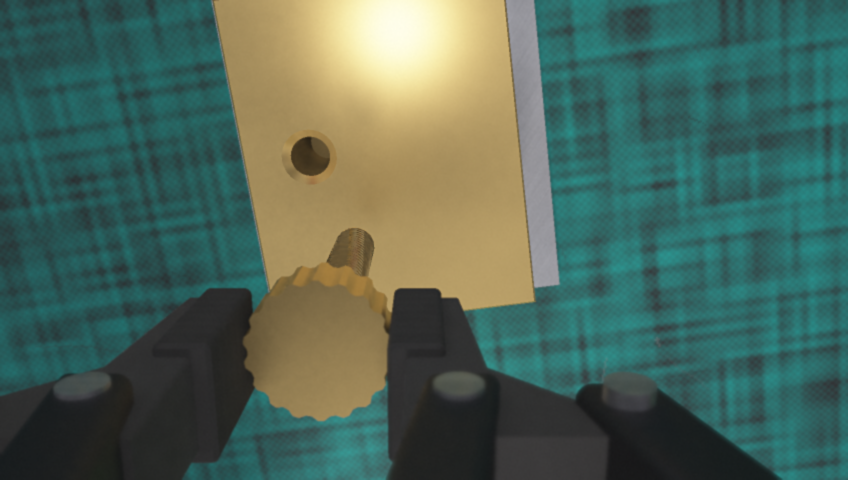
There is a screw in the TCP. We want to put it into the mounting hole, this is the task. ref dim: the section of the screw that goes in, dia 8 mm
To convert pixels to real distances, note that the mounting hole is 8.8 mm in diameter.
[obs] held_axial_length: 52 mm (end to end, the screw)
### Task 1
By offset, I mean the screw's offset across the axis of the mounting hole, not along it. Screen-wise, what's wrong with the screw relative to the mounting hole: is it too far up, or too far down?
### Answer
It's too far down on the screen.

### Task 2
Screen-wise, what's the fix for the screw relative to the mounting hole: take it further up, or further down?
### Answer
Take it further up on the screen.

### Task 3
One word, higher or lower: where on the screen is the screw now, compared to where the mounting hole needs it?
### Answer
lower

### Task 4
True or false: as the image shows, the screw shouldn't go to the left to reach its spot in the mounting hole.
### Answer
False

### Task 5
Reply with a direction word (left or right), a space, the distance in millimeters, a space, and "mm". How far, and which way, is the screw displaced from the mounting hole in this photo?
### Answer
right 11.5 mm

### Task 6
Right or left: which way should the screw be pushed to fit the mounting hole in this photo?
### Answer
It should be pushed to the left.
